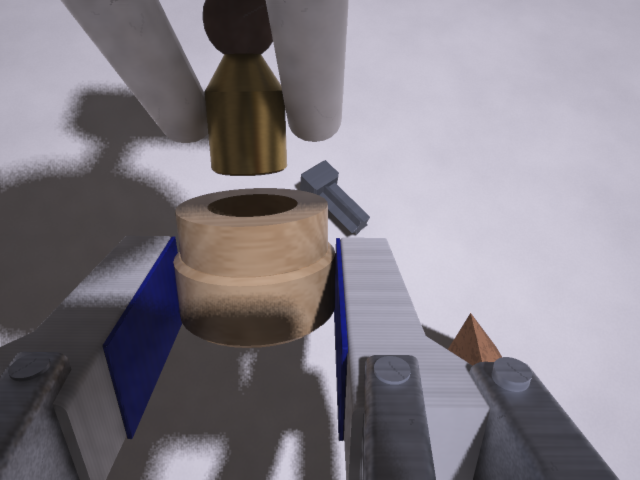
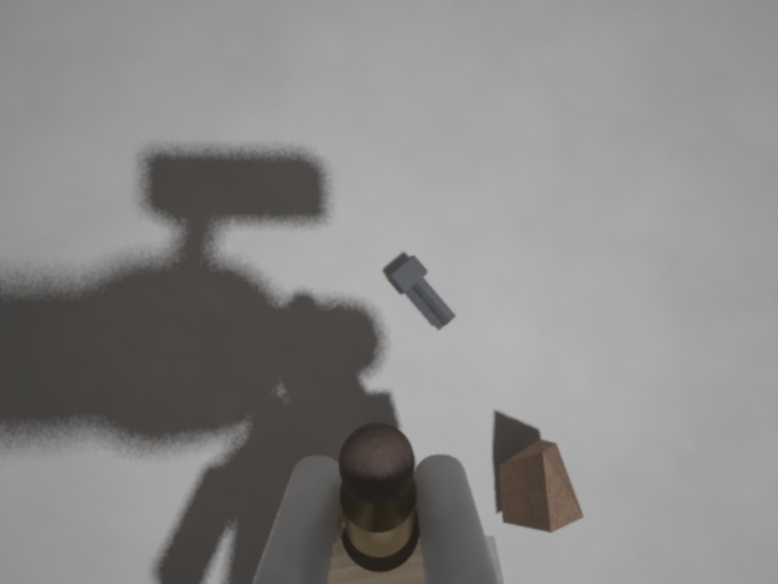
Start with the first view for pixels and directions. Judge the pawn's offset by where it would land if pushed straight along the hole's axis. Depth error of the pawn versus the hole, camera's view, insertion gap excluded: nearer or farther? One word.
nearer

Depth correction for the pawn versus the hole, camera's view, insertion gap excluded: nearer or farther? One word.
farther

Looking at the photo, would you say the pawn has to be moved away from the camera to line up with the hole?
Yes
